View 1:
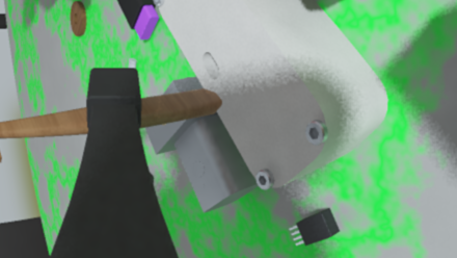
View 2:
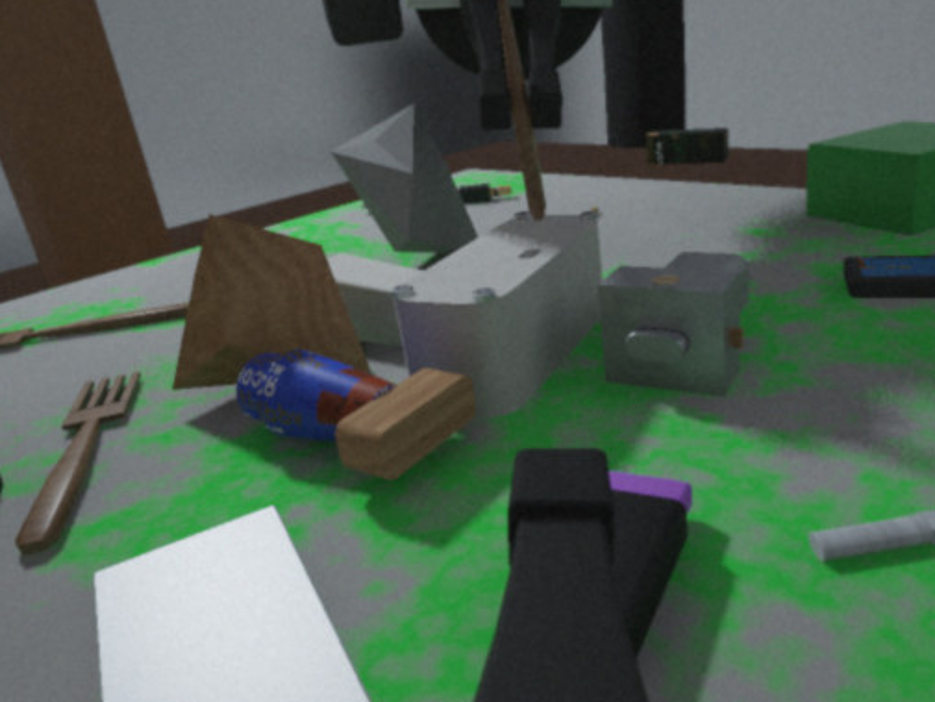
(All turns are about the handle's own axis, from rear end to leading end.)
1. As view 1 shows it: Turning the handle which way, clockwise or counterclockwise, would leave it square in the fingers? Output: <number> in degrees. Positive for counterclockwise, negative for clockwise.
+16
